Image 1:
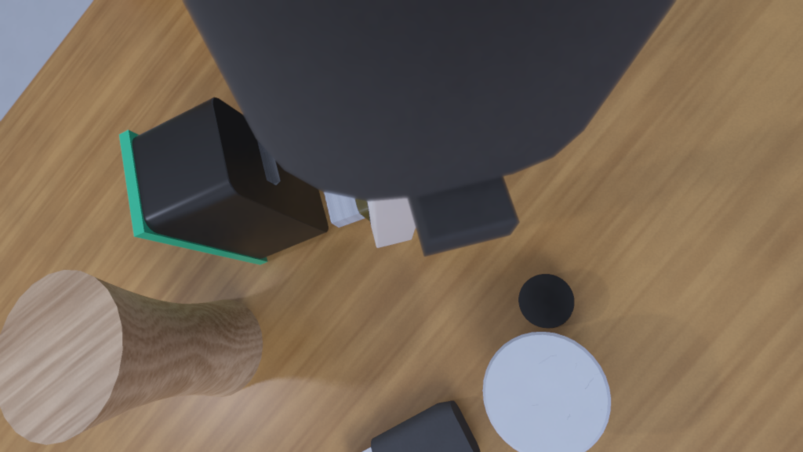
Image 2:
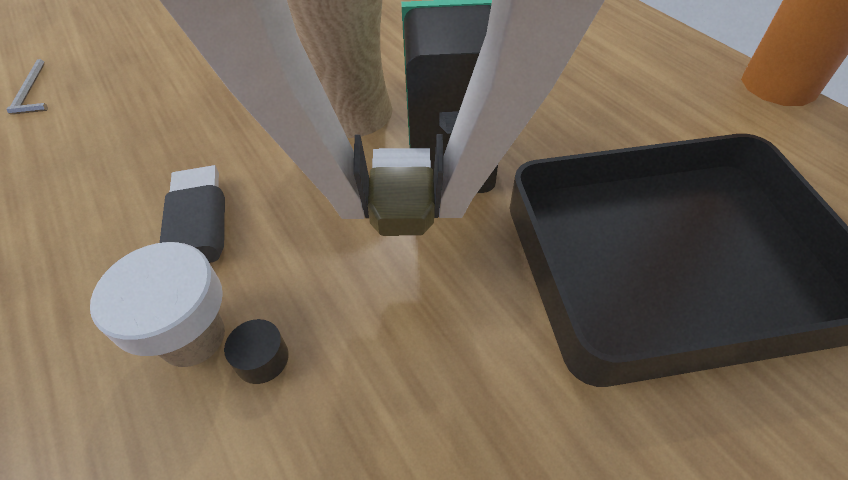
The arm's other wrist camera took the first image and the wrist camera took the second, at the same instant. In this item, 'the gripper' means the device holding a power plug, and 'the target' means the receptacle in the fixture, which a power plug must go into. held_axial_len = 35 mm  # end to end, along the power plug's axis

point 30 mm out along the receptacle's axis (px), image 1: (332, 131)
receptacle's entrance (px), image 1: (268, 160)
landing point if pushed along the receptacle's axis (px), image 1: (282, 221)
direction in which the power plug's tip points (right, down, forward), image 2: [-0.02, -0.81, 0.58]
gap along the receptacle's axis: 21.7 mm
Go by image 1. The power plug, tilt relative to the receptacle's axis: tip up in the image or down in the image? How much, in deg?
3° up
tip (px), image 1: (330, 200)
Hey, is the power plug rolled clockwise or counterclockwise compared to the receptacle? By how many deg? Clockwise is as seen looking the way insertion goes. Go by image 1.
2° clockwise
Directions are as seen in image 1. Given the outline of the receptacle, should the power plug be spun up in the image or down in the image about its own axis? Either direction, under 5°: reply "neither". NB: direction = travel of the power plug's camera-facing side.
neither
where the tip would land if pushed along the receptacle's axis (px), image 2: (400, 123)
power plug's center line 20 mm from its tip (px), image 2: (401, 196)
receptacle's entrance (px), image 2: (465, 122)
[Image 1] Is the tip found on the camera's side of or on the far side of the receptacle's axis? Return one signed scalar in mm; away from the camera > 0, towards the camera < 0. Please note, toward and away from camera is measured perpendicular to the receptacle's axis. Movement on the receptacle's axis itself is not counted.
-13.3
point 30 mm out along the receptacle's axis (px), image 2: (473, 170)
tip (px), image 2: (401, 158)
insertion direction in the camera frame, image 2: [-0.05, -0.78, 0.62]
